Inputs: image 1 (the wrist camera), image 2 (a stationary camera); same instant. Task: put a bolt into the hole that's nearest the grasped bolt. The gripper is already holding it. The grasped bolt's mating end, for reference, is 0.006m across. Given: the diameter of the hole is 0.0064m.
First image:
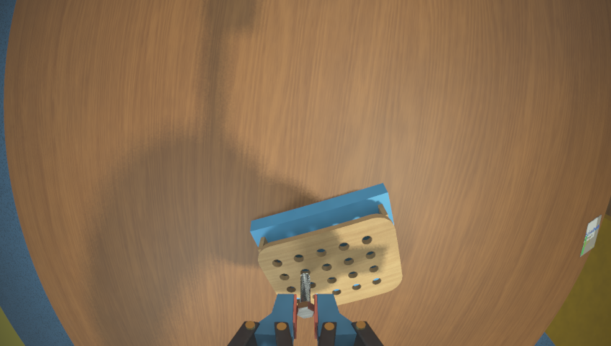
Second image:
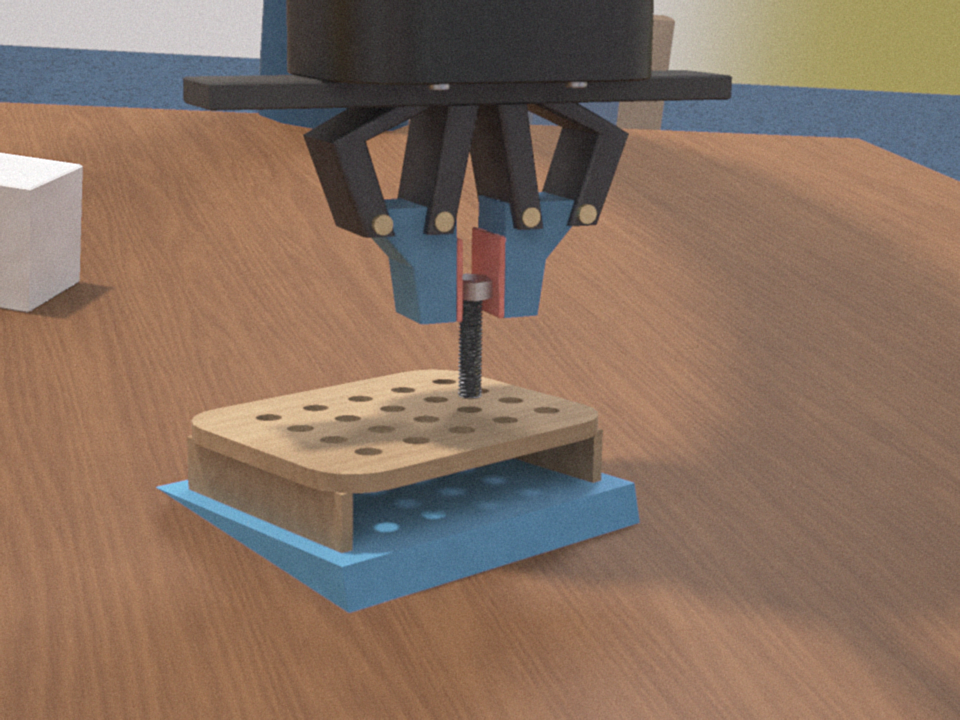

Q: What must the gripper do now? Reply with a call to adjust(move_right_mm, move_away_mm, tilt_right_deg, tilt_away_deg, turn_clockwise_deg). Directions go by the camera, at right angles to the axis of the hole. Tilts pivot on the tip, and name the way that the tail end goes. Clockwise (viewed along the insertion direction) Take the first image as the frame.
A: adjust(0.0, 0.0, 0, 0, 0)
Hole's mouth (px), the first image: (305, 272)
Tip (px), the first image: (305, 276)
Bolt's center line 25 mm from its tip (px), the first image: (305, 307)
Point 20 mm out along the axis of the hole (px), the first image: (305, 296)
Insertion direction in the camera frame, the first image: [0.00, -0.37, 0.93]
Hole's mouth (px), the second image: (469, 409)
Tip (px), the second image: (469, 396)
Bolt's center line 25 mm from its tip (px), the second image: (470, 295)
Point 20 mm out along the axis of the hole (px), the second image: (470, 329)
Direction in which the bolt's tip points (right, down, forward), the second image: [-0.01, 0.97, 0.23]
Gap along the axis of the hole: 3.3 mm
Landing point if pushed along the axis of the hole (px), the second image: (469, 409)
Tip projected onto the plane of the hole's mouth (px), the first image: (305, 272)
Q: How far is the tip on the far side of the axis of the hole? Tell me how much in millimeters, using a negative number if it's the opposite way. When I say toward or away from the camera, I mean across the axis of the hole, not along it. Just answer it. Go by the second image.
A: 0.0
